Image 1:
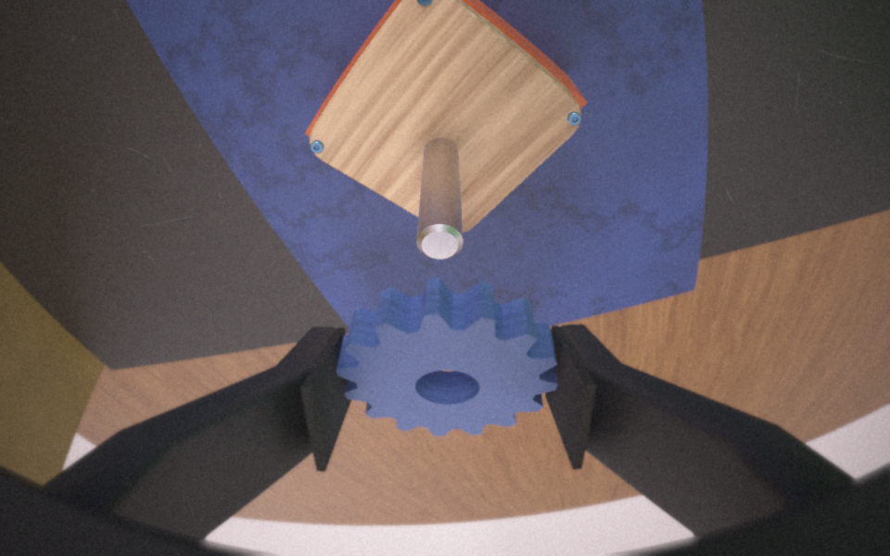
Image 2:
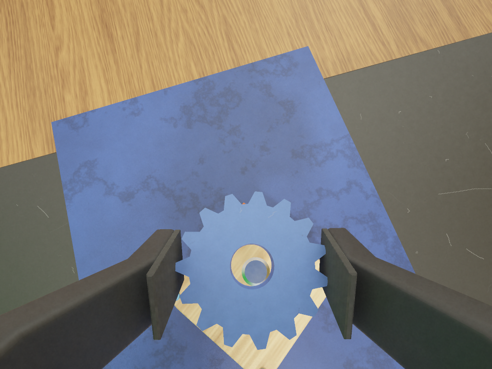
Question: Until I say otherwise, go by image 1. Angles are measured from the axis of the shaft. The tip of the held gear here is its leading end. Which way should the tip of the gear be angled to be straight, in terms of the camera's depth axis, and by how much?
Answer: Toward the camera, 2.5°
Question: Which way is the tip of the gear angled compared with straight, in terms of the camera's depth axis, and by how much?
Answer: Away from the camera, 2.5°
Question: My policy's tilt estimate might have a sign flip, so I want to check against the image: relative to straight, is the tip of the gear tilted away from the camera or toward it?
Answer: The tip is tilted away from the camera.
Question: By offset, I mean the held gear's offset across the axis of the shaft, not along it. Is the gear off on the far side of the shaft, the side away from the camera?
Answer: Yes
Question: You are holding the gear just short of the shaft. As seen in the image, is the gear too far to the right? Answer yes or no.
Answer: Yes
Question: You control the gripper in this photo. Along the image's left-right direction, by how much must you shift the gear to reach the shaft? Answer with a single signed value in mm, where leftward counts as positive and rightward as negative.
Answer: +2.2 mm
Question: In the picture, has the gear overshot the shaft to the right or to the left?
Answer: It has overshot to the right.
